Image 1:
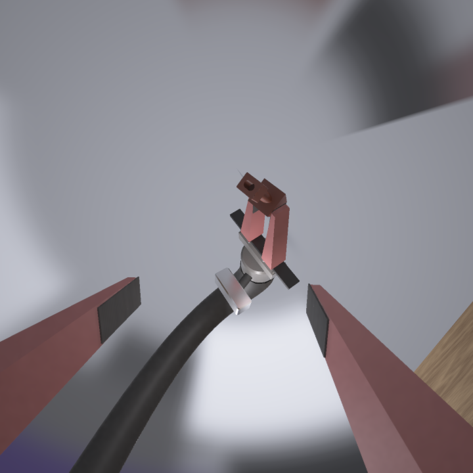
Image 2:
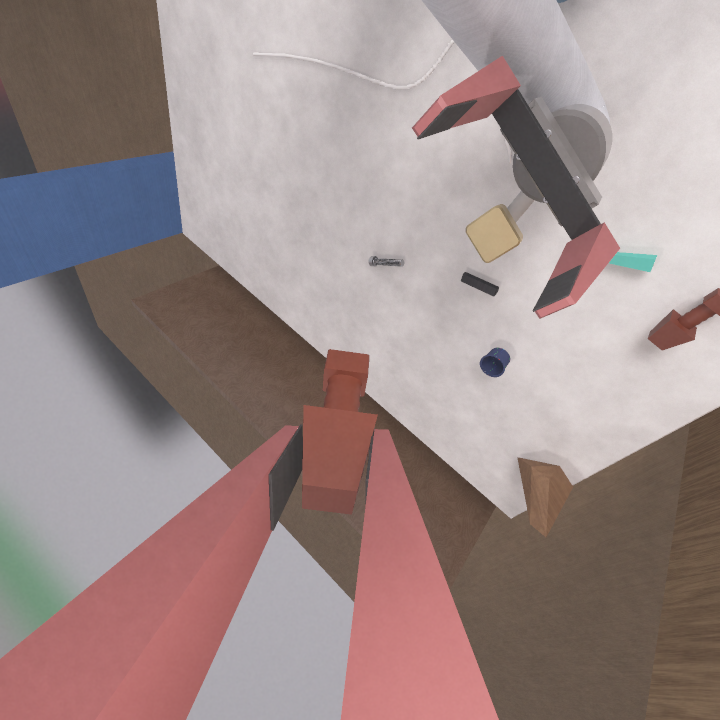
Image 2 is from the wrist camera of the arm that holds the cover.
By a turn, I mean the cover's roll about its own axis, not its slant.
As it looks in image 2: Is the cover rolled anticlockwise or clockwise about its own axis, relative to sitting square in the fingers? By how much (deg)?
8 deg clockwise

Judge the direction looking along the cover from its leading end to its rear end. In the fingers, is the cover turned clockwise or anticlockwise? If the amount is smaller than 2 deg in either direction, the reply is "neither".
Anticlockwise

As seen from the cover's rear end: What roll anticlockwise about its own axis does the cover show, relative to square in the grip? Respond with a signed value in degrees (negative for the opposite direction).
-8
